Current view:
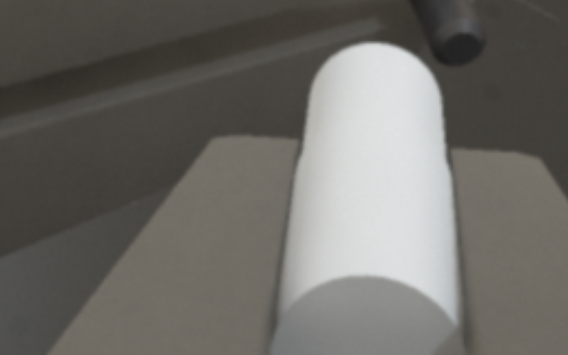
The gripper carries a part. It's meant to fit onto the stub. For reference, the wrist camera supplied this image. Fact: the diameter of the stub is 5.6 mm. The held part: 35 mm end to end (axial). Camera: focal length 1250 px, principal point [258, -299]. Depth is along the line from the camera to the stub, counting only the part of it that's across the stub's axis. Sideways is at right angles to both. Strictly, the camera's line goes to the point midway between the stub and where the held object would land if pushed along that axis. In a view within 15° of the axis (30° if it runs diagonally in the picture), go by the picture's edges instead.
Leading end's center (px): [375, 103]
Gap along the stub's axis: 5.5 mm
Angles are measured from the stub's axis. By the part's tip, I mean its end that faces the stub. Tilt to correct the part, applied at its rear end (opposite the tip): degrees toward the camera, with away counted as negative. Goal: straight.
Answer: -17°
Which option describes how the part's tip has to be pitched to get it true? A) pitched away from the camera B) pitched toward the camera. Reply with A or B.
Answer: B
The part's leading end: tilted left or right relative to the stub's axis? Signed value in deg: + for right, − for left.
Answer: 9
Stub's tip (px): [461, 48]
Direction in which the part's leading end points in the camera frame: [0.10, -0.16, 0.98]
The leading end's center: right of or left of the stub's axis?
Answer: Left
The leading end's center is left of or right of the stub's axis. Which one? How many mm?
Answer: Left, 9.3 mm
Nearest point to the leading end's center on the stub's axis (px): [478, 86]
